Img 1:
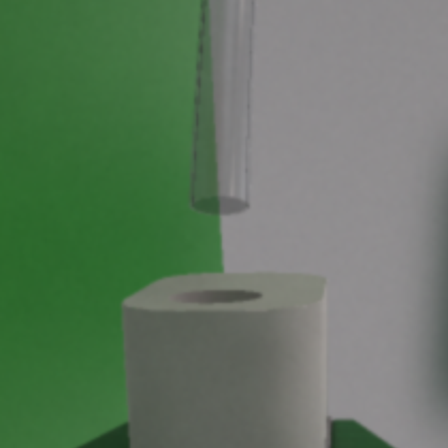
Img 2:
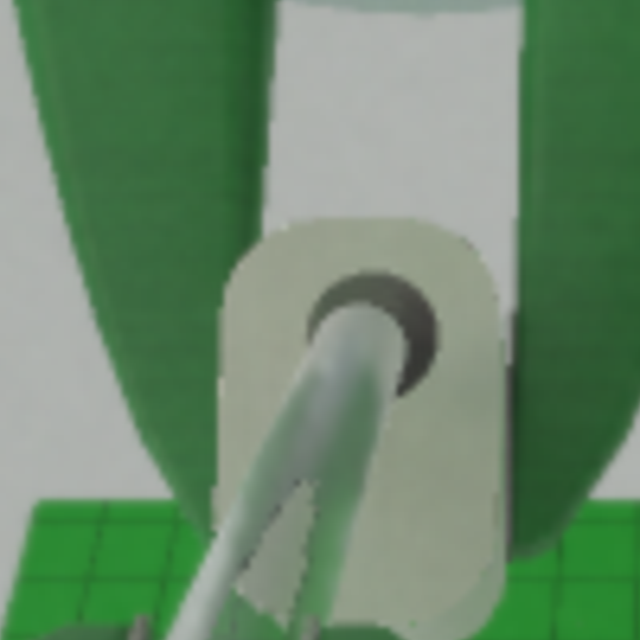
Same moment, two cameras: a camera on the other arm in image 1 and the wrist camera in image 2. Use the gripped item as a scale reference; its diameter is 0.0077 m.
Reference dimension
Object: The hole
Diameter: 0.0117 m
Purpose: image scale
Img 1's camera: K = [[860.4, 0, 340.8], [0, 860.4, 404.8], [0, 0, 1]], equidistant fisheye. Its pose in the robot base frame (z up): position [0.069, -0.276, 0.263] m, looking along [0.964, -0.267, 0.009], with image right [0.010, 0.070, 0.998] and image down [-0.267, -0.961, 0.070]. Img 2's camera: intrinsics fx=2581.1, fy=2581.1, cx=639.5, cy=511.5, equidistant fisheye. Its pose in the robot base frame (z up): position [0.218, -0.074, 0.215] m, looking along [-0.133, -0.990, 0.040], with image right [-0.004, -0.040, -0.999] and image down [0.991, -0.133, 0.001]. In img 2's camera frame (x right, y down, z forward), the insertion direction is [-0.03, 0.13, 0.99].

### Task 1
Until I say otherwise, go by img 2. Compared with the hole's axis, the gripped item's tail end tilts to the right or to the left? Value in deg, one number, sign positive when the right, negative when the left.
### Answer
0.6
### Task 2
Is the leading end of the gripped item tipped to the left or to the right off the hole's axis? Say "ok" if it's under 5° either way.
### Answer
ok
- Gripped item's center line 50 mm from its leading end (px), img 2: [303, 495]
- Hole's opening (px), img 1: [215, 296]
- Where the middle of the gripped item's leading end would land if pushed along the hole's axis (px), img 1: [220, 292]
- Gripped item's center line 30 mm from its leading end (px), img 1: [228, 4]
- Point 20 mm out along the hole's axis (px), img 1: [213, 133]
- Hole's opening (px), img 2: [372, 337]
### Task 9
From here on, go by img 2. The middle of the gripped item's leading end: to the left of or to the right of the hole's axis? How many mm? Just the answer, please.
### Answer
Left, 0.1 mm
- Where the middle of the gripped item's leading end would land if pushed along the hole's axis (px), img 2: [370, 374]
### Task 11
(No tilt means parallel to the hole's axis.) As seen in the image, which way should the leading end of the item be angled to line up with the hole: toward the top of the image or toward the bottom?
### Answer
bottom
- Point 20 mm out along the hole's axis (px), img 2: [353, 286]
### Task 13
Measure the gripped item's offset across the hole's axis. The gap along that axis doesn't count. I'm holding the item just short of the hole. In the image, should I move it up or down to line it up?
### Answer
up
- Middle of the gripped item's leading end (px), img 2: [359, 349]
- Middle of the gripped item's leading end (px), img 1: [219, 205]
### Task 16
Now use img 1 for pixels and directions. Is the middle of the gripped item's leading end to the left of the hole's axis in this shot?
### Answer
No
